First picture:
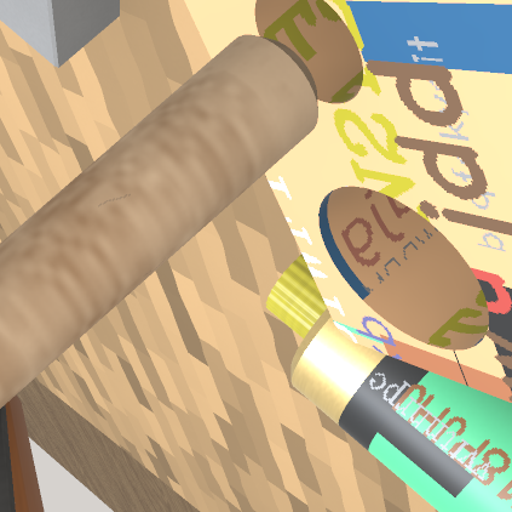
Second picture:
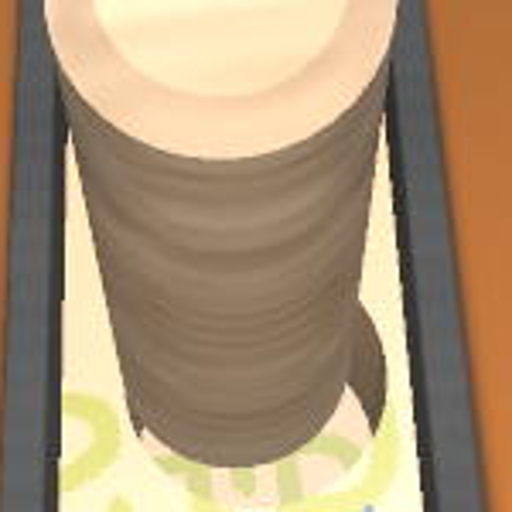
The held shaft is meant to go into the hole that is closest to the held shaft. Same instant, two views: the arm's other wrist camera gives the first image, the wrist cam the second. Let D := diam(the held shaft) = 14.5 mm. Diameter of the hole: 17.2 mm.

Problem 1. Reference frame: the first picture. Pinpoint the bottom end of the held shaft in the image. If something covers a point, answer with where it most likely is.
(284, 76)

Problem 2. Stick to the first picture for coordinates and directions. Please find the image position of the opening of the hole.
(307, 44)

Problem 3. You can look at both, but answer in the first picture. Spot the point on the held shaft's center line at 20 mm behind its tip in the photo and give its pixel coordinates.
(164, 180)

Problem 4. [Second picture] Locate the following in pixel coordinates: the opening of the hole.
(255, 378)

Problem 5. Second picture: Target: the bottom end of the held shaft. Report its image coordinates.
(235, 362)

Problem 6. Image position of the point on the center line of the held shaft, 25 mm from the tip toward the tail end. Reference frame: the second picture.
(231, 257)

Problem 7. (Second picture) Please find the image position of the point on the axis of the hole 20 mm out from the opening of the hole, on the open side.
(255, 301)

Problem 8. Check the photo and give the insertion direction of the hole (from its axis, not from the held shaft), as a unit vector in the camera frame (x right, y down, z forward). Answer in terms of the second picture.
[-0.02, 0.27, 0.96]

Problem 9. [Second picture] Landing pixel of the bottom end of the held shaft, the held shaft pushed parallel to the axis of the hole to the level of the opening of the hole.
(235, 377)

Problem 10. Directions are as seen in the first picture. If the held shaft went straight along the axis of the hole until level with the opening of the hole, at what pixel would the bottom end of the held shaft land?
(309, 53)

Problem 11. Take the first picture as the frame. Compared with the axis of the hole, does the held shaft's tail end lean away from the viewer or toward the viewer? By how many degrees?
0°

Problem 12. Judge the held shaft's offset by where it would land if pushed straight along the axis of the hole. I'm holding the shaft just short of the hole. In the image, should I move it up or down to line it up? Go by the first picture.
up

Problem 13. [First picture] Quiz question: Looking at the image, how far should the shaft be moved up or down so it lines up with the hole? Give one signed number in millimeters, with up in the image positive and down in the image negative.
+1.0 mm

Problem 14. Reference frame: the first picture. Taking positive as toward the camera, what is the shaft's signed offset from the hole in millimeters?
-0.8 mm

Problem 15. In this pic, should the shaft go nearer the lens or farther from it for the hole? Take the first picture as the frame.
Nearer
